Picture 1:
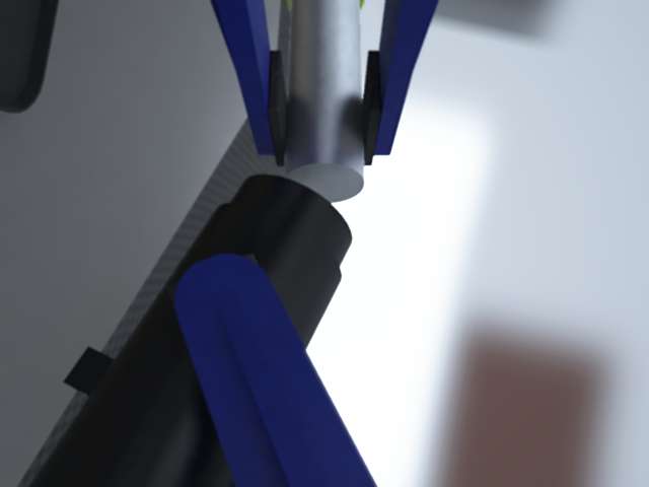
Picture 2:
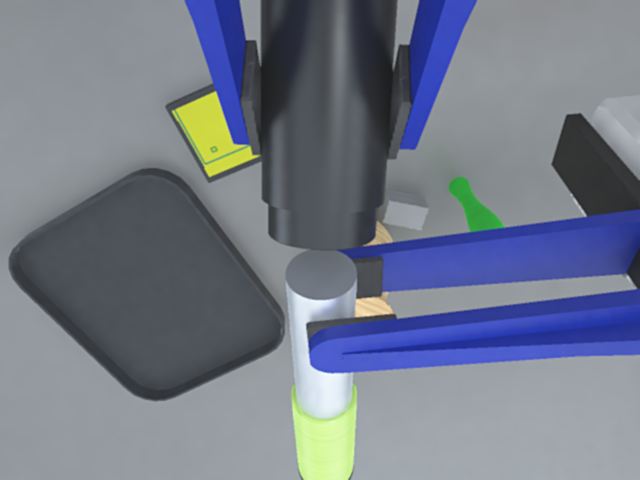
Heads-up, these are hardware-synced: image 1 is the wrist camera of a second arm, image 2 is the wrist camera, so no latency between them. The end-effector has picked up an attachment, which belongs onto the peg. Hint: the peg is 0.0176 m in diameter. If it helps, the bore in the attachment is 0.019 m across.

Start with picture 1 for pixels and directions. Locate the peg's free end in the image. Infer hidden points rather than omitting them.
(324, 185)

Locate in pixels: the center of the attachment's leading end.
(296, 215)

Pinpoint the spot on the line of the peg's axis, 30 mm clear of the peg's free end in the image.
(323, 319)

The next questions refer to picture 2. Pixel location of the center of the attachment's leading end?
(321, 233)

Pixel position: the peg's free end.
(321, 273)

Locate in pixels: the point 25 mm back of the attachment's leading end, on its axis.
(325, 128)

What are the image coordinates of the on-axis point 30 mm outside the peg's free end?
(318, 172)

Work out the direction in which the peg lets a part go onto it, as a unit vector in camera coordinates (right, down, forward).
[0.02, 0.73, 0.68]

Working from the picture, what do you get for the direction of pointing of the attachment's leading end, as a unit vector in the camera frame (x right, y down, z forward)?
[-0.03, 0.95, 0.30]

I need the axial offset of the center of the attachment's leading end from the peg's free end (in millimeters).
7.9 mm

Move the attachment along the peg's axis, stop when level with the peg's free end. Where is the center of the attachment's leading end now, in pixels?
(322, 256)

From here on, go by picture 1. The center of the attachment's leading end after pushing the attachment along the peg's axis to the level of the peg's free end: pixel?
(297, 183)

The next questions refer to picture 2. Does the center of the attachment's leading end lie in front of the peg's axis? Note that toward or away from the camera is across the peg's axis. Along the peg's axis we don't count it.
no

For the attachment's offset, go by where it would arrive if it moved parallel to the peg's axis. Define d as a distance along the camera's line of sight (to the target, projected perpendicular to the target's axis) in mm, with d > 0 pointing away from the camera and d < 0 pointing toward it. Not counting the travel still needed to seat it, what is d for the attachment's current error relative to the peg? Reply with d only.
5.7

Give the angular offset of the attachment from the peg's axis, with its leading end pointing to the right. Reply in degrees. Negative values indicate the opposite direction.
-3

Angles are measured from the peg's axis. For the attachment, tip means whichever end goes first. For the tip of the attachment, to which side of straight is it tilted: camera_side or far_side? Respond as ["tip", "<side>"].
["tip", "camera_side"]

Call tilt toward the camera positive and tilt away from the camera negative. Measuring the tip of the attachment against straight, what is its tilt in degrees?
+26°
